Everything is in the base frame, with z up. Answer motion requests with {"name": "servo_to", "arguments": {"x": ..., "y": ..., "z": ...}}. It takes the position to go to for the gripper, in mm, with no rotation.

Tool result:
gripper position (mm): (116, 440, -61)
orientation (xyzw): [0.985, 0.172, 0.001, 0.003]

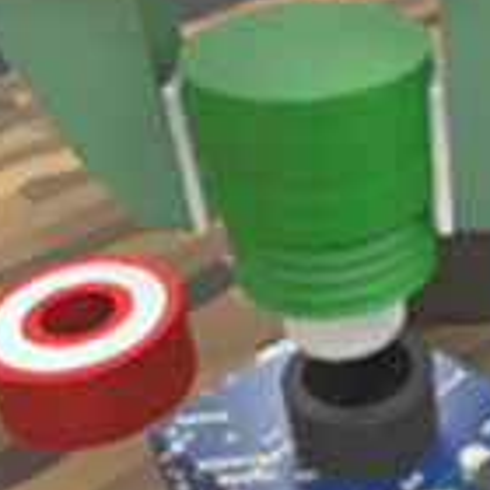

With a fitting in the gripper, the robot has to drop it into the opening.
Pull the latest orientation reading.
[0.985, 0.172, 0.001, 0.003]
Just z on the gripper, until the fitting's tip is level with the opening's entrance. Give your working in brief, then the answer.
Now at (116, 440, -61)
Move by (0, 0, -12)
x: 116 + 0 = 116
y: 440 + 0 = 440
z: -61 - 12 = -73
=> {"name": "servo_to", "arguments": {"x": 116, "y": 440, "z": -73}}
